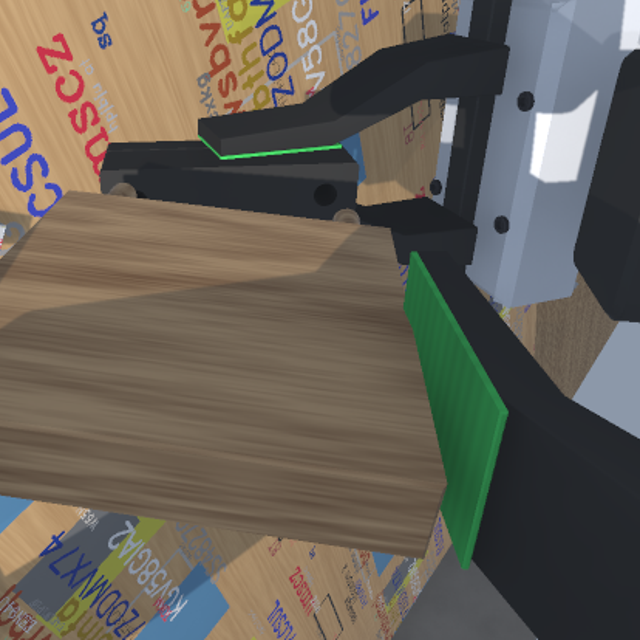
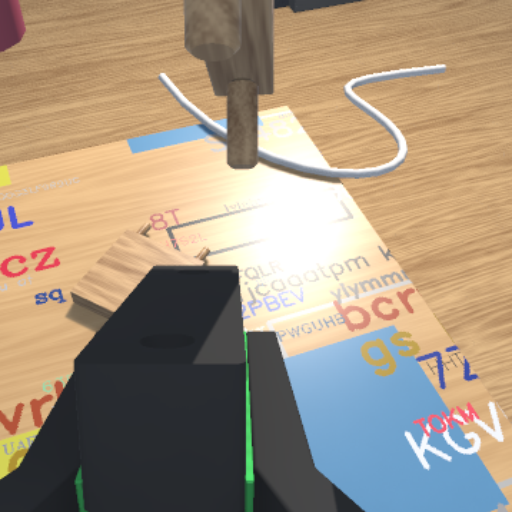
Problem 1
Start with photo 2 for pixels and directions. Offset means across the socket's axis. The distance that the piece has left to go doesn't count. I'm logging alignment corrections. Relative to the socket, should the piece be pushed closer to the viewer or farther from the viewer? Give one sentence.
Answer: It should be pushed closer to the viewer.

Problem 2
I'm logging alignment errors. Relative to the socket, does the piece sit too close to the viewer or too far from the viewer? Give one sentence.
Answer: It sits too far from the viewer.

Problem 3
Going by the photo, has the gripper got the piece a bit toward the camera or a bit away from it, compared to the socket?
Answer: A bit away from the camera, 1.1 mm.

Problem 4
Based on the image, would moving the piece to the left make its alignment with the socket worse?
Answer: No

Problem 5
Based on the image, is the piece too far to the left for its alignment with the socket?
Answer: No

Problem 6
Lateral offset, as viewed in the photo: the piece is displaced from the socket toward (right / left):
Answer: Right

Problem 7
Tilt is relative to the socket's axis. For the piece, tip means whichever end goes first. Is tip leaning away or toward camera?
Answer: toward

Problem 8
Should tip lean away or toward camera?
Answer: away

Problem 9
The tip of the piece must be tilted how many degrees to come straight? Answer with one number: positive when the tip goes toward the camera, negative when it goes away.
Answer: -12°
